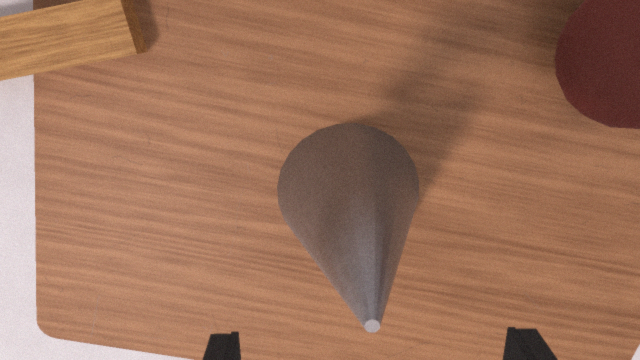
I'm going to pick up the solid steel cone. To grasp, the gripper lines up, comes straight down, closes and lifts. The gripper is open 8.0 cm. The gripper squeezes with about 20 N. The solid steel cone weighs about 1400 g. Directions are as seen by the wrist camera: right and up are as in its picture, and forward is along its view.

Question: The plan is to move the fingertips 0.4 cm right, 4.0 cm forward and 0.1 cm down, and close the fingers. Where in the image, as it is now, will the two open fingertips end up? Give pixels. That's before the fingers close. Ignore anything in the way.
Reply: (270, 318) and (473, 314)

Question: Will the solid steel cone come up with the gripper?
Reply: No.

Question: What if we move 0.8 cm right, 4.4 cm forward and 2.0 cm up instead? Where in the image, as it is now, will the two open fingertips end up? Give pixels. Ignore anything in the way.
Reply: (279, 262) and (478, 259)

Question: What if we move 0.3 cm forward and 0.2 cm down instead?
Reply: (242, 359) and (499, 355)

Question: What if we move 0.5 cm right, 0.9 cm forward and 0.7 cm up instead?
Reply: (262, 324) and (508, 320)
